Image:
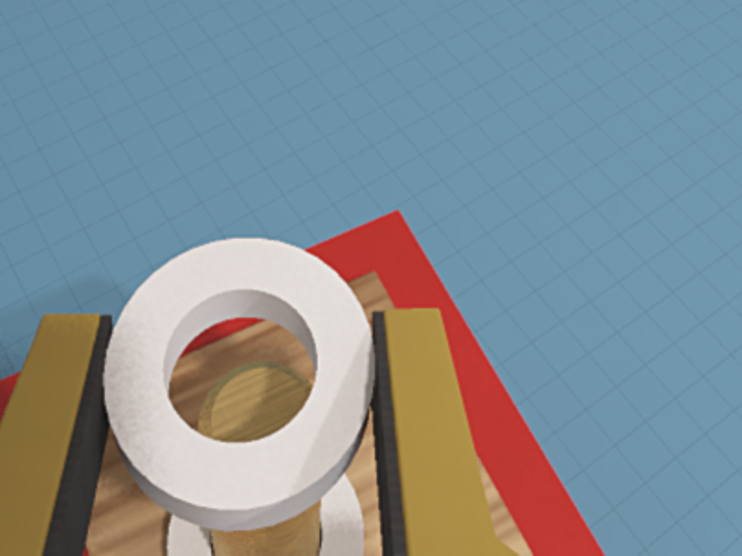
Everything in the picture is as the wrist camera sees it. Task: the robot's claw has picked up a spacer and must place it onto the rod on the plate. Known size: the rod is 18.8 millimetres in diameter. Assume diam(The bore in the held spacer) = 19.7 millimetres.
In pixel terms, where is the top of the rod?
(261, 417)
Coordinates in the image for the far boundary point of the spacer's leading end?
(236, 267)
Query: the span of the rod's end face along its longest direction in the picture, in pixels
103
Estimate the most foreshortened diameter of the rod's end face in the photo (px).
97
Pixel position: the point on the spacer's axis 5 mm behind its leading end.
(241, 373)
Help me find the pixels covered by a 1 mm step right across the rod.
6.8
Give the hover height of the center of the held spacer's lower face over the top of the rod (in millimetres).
20
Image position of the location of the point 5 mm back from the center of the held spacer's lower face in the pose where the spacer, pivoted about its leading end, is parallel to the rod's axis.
(241, 371)
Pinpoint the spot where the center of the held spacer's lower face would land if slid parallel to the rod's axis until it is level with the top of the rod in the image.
(246, 449)
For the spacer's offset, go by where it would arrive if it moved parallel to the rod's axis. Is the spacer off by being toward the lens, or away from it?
Toward the lens, 4 mm.
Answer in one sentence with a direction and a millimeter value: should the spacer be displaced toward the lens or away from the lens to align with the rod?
It should be displaced 4 mm away from the lens.
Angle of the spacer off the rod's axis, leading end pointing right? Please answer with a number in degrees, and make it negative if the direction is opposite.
0
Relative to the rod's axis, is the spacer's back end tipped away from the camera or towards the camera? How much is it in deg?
3° towards
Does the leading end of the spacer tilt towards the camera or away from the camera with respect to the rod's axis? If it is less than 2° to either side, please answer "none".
away
